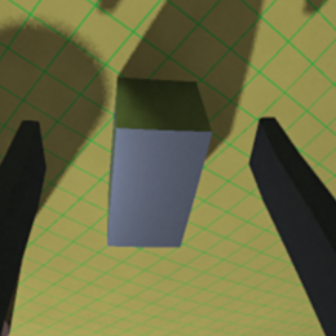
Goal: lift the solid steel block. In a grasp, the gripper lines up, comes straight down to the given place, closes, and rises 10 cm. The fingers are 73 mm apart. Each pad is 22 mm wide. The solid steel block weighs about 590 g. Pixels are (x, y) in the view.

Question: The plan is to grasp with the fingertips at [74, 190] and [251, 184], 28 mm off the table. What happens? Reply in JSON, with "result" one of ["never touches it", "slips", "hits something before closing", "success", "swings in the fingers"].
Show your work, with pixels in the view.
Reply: Way in: clear.
The fingers overlap it by 6 mm from their tips.
Width at the pads: 33 mm
Once gripped, the pads press on it head-on.
Weight: about 590 g
Center of mass: [150, 168], 1 mm horizontally from the middle of where it's gripped
The pads can hold that.
Answer: {"result": "success"}
